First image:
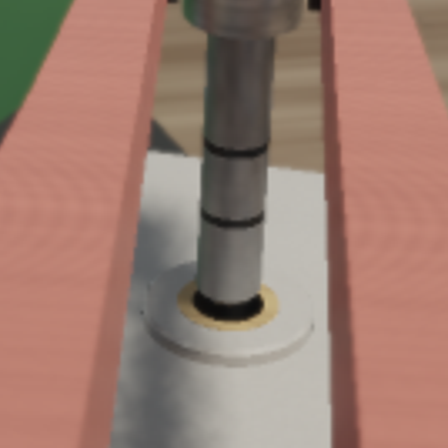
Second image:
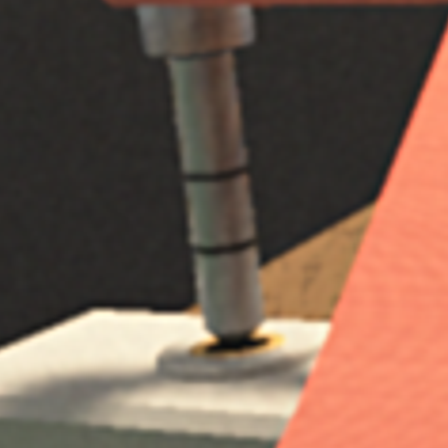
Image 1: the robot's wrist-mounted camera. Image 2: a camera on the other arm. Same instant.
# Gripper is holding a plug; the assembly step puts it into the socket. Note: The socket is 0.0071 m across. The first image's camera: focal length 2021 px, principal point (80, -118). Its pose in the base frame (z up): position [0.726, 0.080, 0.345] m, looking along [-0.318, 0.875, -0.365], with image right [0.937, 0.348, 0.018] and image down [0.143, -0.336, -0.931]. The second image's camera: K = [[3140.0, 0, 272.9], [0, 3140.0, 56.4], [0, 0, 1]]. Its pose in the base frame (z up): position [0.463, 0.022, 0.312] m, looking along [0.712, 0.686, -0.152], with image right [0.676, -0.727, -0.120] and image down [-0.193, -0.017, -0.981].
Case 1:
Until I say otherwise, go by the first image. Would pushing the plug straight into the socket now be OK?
Yes. It's lined up and straight, so slide it straight in.
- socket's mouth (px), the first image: (228, 302)
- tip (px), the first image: (228, 292)
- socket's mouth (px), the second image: (237, 344)
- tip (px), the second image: (235, 334)
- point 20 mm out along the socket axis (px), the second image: (212, 153)
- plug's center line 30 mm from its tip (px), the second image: (199, 44)
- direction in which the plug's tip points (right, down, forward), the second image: [0.12, 0.98, 0.15]
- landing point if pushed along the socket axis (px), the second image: (237, 345)
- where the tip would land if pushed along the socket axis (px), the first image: (227, 302)
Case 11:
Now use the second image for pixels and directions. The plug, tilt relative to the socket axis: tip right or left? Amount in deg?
0.0°
